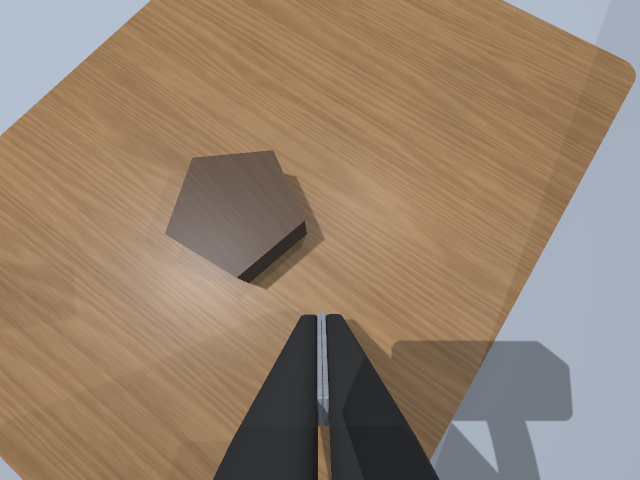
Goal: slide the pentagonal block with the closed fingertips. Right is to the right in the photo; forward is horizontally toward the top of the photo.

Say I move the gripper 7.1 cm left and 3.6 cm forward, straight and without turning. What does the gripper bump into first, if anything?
The pentagonal block

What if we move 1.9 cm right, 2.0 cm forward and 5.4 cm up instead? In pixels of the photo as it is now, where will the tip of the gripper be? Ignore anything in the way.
(398, 247)

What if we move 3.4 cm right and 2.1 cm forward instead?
(401, 274)
